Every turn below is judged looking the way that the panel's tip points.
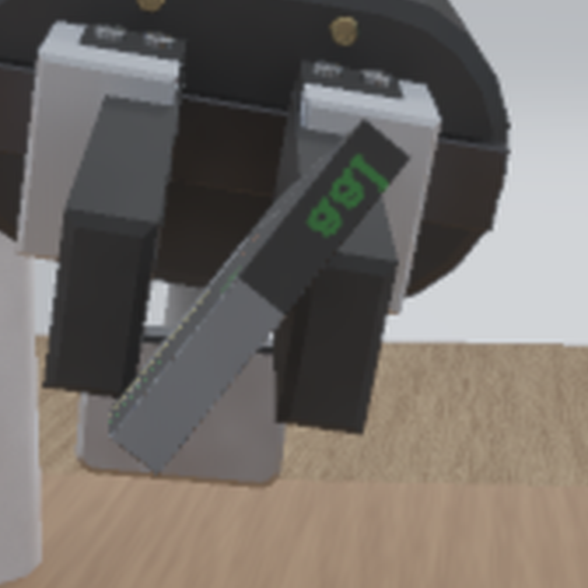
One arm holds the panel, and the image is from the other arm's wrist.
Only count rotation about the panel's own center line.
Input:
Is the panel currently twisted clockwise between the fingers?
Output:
No
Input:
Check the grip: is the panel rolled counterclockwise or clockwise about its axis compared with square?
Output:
Counterclockwise
